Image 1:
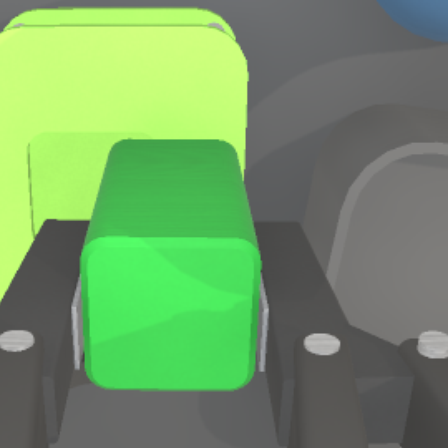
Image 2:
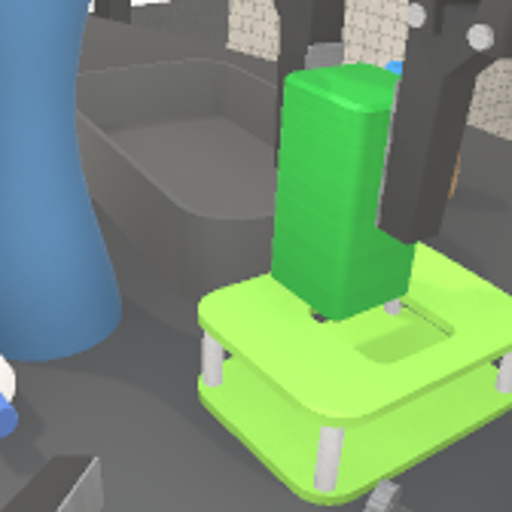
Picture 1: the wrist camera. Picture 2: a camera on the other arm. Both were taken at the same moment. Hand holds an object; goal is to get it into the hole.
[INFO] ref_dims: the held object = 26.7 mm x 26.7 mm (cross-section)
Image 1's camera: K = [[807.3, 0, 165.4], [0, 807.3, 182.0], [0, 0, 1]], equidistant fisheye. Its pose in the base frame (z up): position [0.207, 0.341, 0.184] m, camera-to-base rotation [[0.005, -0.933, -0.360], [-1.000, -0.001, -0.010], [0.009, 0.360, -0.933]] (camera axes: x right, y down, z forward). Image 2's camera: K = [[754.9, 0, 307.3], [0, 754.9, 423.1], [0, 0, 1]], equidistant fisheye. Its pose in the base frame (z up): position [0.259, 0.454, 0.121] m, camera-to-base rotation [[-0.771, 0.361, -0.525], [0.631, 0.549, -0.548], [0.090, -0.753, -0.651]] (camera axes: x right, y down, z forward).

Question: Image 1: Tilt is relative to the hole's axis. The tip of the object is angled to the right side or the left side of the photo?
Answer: It is angled to the right side.
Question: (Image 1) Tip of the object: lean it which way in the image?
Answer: Left
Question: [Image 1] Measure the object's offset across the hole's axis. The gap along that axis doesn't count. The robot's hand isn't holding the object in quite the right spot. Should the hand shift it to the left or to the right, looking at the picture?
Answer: It should shift it to the left.
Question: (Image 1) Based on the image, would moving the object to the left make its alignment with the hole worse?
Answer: No
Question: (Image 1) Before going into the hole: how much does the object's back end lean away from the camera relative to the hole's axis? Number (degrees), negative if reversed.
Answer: -2
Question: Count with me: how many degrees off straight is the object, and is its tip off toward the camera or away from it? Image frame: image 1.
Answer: 2 degrees, away from the camera.
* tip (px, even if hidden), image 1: (172, 198)
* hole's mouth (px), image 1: (93, 193)
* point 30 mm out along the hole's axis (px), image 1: (81, 256)
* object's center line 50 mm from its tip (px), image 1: (170, 312)
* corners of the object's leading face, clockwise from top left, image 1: (114, 142), (232, 143), (228, 251), (116, 250)
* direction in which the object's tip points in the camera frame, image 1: [0.02, -0.33, 0.94]
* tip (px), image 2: (339, 284)
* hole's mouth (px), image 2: (382, 320)
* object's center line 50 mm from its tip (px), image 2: (363, 94)
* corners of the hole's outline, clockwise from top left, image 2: (301, 309), (384, 280), (463, 332), (381, 368)
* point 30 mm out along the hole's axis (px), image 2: (402, 206)
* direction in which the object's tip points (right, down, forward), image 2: [-0.08, 0.73, 0.68]
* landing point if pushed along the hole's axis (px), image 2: (338, 288)
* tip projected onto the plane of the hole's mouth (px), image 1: (172, 196)
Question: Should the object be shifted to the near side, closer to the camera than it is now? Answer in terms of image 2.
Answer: Yes
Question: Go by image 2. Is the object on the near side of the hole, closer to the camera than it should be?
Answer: No
